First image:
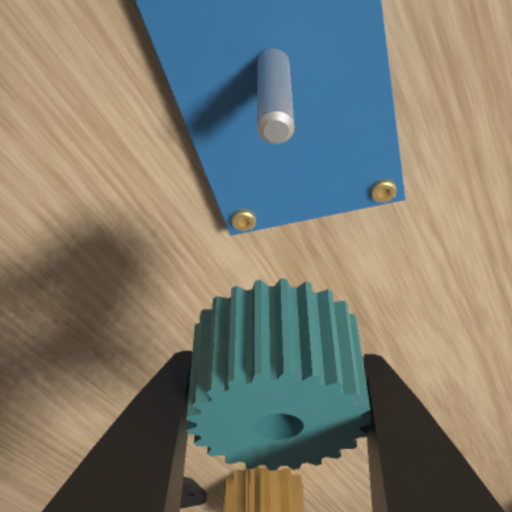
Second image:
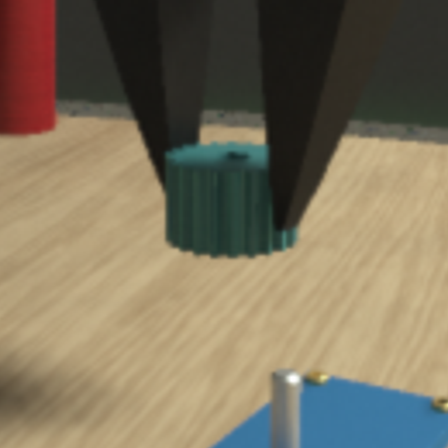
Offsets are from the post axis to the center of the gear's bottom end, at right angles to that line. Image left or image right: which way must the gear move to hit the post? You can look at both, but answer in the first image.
Image right
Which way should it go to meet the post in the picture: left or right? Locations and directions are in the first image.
Right
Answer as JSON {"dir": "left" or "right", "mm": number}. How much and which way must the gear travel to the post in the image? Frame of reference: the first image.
{"dir": "right", "mm": 1.2}
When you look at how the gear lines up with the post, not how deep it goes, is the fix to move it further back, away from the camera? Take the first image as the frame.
No
